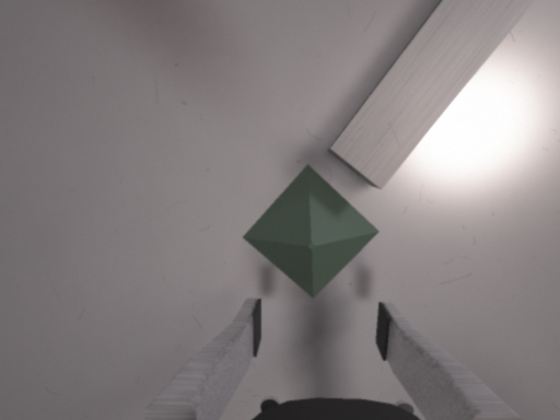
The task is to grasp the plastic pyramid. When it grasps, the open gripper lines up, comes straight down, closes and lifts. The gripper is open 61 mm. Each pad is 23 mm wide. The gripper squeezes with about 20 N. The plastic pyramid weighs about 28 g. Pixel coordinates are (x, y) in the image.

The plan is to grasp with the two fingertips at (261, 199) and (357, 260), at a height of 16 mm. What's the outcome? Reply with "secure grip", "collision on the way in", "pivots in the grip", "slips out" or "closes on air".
slips out
